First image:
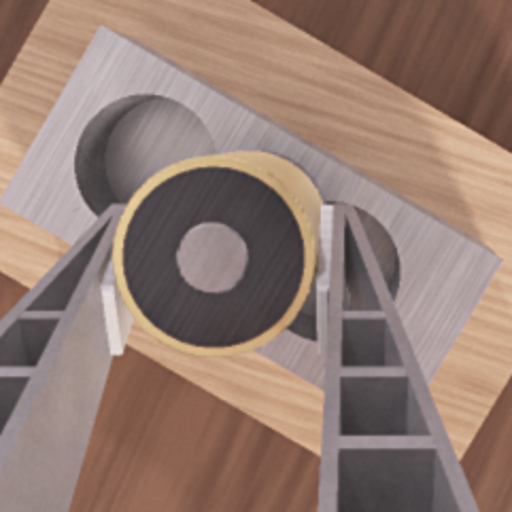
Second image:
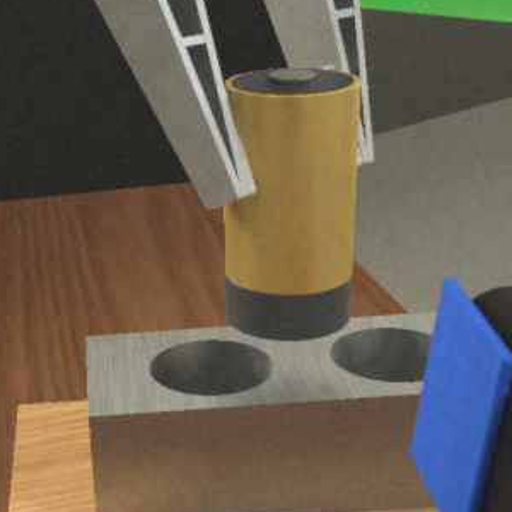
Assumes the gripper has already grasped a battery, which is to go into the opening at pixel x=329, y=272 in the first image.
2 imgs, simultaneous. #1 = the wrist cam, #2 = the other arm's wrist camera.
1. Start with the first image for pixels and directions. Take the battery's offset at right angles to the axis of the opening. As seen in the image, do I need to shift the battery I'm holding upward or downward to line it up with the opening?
downward

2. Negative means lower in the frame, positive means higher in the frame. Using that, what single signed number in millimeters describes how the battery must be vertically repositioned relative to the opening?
-10.6 mm

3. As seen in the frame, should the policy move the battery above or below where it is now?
Below

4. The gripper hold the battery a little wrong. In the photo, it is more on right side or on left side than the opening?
Left side
